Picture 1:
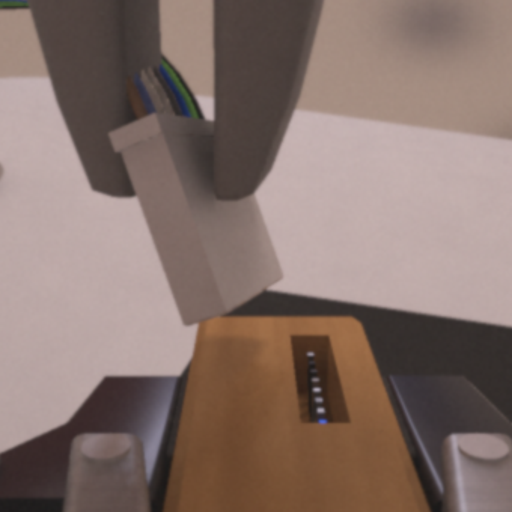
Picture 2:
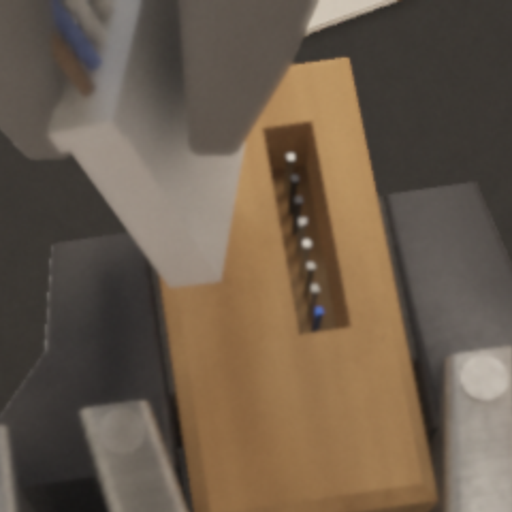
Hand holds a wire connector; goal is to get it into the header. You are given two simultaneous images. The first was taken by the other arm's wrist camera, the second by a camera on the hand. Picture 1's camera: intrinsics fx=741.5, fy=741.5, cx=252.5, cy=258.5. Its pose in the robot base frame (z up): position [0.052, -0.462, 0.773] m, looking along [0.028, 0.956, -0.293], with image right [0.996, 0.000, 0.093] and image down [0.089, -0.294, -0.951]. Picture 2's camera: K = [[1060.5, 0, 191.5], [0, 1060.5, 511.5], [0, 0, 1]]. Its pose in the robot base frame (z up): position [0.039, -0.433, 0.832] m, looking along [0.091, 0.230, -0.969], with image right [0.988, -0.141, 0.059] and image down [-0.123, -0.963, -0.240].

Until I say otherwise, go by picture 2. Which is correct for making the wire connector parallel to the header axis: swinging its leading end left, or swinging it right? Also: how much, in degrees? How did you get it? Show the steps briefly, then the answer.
Leading end at [215, 183]
20 mm back along its center line: [117, 14]
If it were straight, that would be at [212, 42]
The difference has a component of 99.5 px left
At about 13.03 px/mm, that's 99.5 / 13.03 = 7.6 mm
Its back end leans asin(7.6 / 20) = 22° that way, so its leading end points right
Final answer: 22° left

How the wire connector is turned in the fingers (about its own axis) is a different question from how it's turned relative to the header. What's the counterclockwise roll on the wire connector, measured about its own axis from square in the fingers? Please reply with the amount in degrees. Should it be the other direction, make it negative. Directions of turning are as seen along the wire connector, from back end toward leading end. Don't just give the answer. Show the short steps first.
Across its leading end, its midline runs from [191, 187] to [240, 179]
Square in the fingers, that would run from [190, 190] to [240, 175]
So it's rolled about 9° clockwise
Final answer: -9

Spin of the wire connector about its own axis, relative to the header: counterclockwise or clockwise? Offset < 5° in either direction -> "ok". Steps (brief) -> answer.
Across its leading end, its midline runs from [191, 187] to [240, 179]
Matched to the header, that would run from [191, 192] to [240, 173]
So it's rolled about 15° clockwise
Final answer: clockwise

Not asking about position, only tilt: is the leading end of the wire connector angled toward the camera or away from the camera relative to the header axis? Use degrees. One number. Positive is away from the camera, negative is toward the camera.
-11

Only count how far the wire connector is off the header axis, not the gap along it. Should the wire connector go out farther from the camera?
Yes

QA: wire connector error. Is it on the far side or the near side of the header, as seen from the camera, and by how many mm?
Near side, 0.9 mm
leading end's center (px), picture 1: [240, 300]
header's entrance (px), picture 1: [316, 373]
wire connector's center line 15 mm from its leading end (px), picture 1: [196, 178]
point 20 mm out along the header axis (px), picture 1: [321, 208]
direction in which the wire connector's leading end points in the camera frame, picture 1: [0.34, 0.94, 0.03]
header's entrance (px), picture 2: [305, 225]
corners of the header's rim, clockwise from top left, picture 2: [262, 128], [312, 120], [351, 327], [299, 334]
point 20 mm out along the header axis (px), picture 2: [323, 107]
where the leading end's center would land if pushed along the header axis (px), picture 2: [216, 229]
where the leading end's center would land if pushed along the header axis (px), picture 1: [240, 369]
